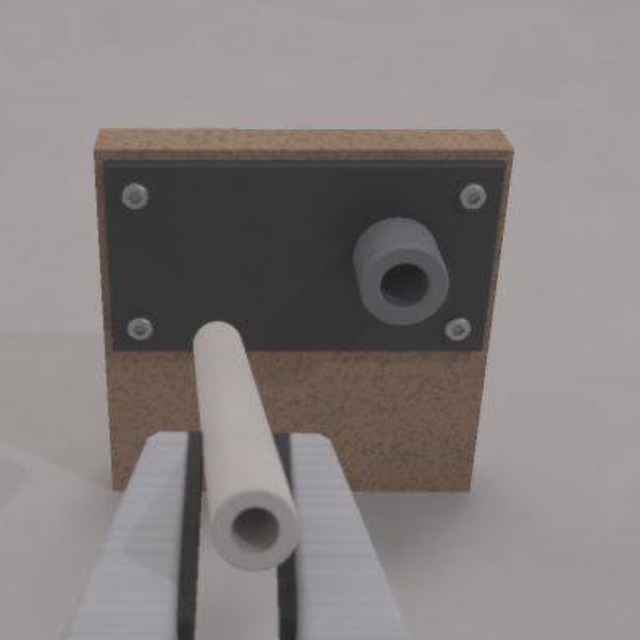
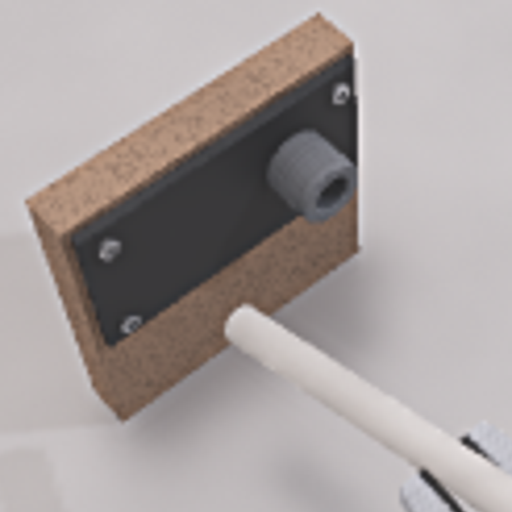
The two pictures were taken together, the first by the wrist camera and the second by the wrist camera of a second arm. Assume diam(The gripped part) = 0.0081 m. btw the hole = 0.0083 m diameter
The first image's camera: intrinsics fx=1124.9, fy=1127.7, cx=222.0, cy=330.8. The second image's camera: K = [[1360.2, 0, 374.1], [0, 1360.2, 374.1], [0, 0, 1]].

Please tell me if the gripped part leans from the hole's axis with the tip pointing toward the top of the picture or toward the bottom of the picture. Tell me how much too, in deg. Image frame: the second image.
9 deg down
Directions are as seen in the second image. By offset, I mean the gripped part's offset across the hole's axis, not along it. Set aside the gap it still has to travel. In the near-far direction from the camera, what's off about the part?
It's too near the camera.
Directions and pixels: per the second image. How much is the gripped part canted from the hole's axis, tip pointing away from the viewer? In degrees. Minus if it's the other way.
16
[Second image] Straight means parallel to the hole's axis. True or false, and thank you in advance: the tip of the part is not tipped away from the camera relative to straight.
False
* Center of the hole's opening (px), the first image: (404, 287)
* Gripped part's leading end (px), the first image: (217, 345)
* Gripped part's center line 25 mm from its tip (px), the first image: (224, 379)
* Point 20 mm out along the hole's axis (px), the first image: (423, 344)
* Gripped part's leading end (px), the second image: (241, 324)
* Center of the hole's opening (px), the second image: (332, 195)
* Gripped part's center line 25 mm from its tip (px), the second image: (321, 378)
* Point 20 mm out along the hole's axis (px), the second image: (397, 254)
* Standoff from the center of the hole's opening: 8.4 mm
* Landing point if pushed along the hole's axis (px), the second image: (215, 298)
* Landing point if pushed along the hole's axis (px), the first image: (217, 321)
